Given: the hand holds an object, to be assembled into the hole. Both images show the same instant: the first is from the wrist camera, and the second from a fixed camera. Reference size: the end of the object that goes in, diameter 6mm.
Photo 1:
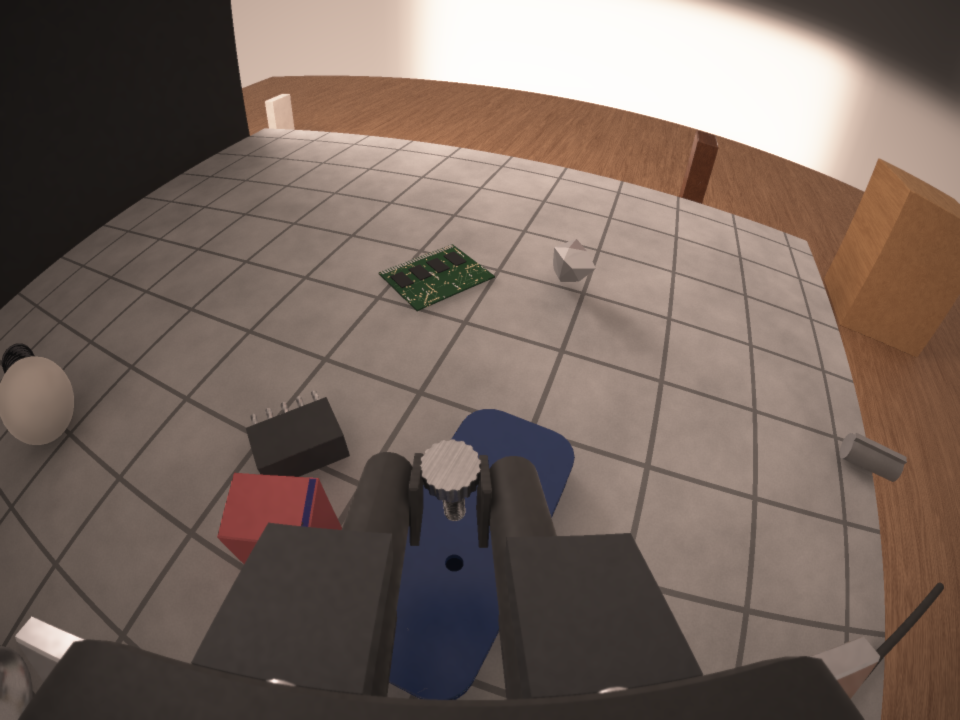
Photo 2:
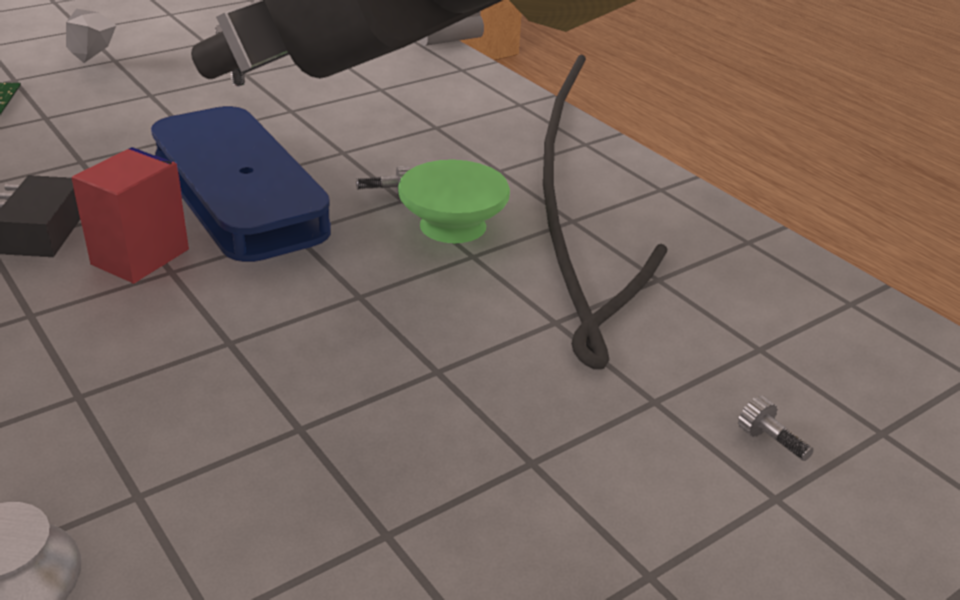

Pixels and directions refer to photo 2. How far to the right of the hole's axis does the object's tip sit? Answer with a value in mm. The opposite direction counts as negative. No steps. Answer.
0.6

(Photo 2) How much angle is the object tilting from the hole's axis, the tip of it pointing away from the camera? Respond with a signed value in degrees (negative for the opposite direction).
2

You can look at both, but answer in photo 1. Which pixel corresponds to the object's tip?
x=454, y=512

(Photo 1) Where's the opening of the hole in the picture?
x=454, y=563

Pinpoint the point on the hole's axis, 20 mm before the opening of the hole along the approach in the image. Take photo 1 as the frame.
x=454, y=542

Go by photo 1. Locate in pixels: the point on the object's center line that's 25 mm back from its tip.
x=450, y=466

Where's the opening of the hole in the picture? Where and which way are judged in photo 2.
x=246, y=170

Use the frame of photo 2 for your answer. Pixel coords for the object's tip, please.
x=238, y=83

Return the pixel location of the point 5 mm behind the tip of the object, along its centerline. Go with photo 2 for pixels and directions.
x=237, y=73

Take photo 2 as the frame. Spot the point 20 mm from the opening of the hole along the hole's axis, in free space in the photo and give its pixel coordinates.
x=242, y=131

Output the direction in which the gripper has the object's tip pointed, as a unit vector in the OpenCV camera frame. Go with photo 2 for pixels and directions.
[-0.03, 0.79, 0.61]

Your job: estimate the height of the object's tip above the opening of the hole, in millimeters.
43.6 mm

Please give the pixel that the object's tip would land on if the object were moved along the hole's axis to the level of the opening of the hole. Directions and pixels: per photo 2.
x=247, y=170

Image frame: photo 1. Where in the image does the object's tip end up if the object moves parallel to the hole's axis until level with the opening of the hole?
x=455, y=564

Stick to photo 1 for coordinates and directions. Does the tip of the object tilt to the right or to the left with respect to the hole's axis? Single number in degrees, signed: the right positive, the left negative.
2
